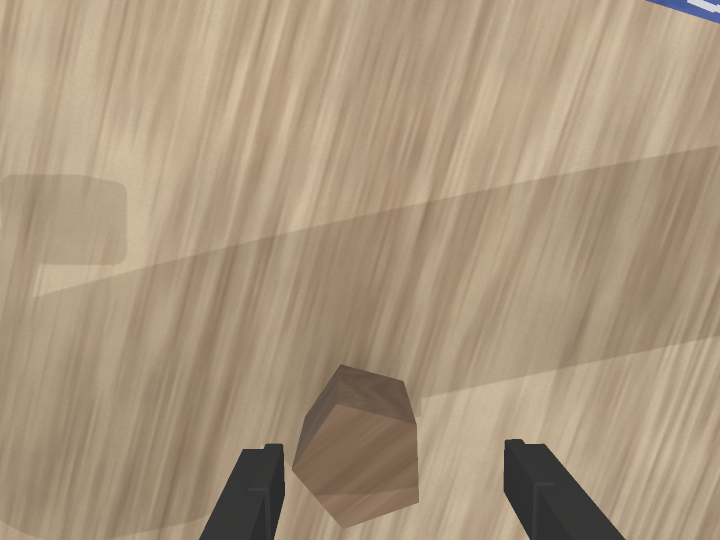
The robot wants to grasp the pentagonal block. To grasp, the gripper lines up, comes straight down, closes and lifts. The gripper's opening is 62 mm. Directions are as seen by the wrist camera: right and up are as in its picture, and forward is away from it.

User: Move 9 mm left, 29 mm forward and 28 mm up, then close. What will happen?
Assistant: The fingers miss it, and close on air.

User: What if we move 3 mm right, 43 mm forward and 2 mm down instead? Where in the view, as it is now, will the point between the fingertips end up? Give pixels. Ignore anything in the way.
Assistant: (394, 421)

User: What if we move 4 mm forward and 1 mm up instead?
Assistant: (393, 457)

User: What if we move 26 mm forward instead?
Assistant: (388, 434)

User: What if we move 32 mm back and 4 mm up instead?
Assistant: (405, 511)

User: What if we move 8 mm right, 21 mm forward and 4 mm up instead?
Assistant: (413, 427)

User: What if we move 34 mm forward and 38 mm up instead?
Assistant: (386, 319)

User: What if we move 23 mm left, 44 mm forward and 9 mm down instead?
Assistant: (324, 440)
